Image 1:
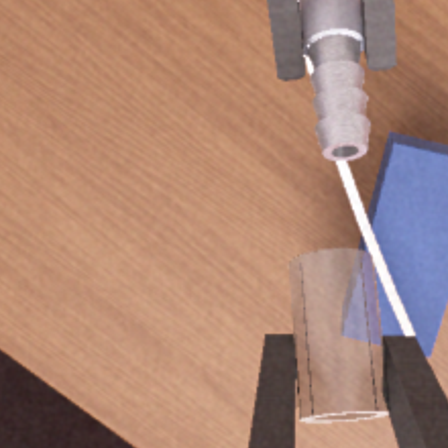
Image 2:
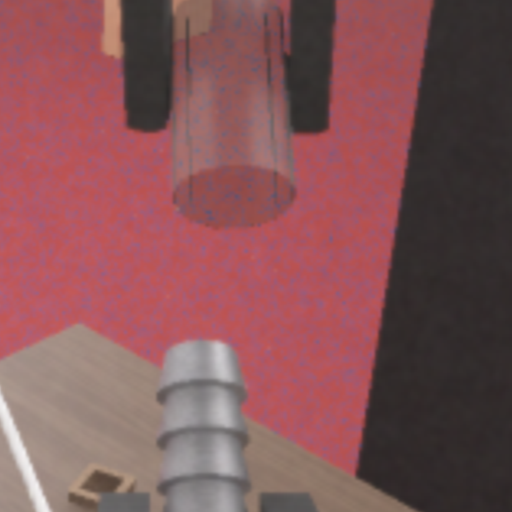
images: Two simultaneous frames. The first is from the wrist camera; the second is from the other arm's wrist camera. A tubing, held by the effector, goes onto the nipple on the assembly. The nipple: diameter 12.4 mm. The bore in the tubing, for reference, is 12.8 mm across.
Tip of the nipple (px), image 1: (345, 151)
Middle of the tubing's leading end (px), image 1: (330, 260)
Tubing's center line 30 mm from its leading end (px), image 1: (344, 406)
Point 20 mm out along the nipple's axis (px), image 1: (353, 237)
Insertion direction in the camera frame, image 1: [-0.07, -0.95, 0.31]
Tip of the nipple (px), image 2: (200, 355)
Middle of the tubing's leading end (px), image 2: (233, 199)
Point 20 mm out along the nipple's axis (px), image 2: (197, 229)
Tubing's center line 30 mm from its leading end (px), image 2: (227, 35)
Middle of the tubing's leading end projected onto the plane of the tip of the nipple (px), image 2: (239, 353)
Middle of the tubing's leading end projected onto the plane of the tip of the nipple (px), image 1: (320, 153)
